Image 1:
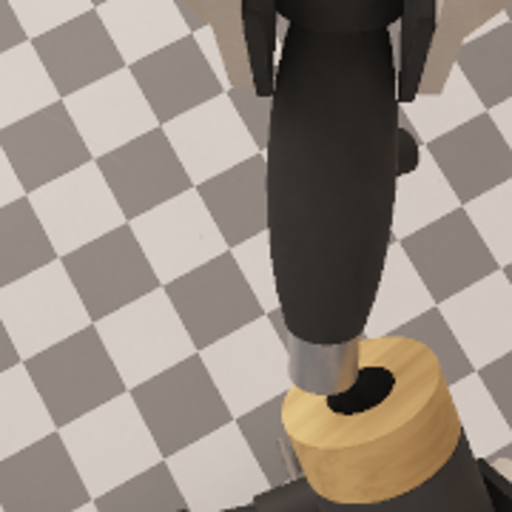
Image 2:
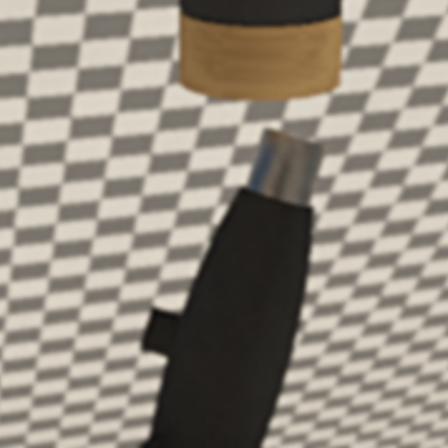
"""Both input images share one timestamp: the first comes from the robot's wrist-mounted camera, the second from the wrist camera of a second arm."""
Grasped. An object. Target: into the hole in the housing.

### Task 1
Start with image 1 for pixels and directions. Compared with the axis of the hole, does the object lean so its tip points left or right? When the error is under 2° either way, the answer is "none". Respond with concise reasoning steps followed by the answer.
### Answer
Tip at (322, 374)
30 mm back along its center line: (335, 106)
If it were straight, that would be at (217, 120)
The difference has a component of 113.4 px right
At about 10.97 px/mm, that's 113.4 / 10.97 = 10.3 mm
Its rear end leans asin(10.3 / 30) = 20° that way, so its tip points left
So: Left

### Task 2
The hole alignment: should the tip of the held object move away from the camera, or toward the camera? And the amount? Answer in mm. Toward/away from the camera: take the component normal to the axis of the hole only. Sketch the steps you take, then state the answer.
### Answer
Image 1: tip at (322, 374), hole at (360, 390)
Image 2: tip at (295, 135), hole at (260, 80)
Let g be the gap along the axis, d the offset away from image 1's camera, and s the offset to the right in image 1
s ≈ -2.9 mm
In image 1 it looks 2.8 mm out along the axis: 0.82 g + 0.57 d + 0.01 s = 2.8
In image 2 it looks 5.6 mm out along the axis: 0.97 g - 0.22 d + 0.09 s = 5.6
Solving: g = 5.4 mm, d = -2.8 mm
So: Away, 2.8 mm

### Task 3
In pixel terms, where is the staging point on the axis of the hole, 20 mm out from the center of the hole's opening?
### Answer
(296, 230)

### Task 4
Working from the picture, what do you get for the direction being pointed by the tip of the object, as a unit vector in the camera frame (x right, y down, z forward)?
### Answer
[-0.06, 0.90, 0.42]

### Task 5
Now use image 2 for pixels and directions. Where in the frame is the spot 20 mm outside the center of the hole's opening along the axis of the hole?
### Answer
(257, 267)

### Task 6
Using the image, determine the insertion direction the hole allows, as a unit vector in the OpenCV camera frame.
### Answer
[0.02, -1.00, -0.09]

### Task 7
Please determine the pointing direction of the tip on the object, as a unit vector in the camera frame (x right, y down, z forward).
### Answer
[0.29, -0.95, 0.15]

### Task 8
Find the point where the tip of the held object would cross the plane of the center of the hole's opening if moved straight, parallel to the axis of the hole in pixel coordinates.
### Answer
(296, 84)

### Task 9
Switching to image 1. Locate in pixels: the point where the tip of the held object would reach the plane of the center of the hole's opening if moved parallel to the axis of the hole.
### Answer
(340, 416)

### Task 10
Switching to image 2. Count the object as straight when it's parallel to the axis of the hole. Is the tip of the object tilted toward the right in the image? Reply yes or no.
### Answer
yes
